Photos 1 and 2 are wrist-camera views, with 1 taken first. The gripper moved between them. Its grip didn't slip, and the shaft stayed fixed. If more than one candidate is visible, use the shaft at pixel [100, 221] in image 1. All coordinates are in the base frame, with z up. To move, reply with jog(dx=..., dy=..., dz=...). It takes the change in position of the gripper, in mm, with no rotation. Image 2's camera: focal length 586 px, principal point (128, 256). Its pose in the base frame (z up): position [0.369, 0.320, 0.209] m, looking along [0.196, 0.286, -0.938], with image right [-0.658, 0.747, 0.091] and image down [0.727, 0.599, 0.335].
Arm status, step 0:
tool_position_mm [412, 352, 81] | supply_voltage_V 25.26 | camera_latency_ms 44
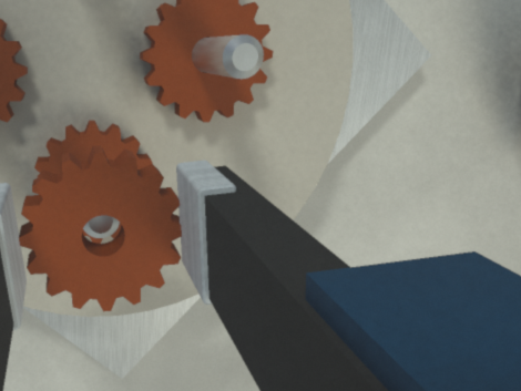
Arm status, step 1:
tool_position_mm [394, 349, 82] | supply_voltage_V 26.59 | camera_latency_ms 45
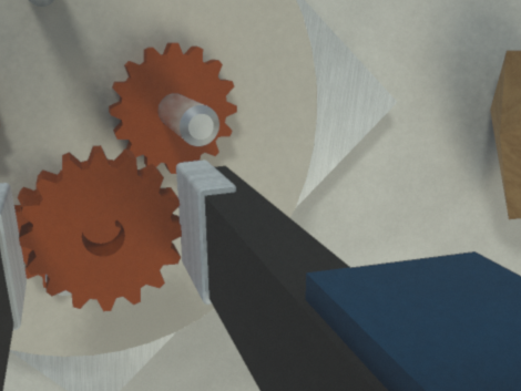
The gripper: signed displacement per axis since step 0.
[-18, -3, 1]
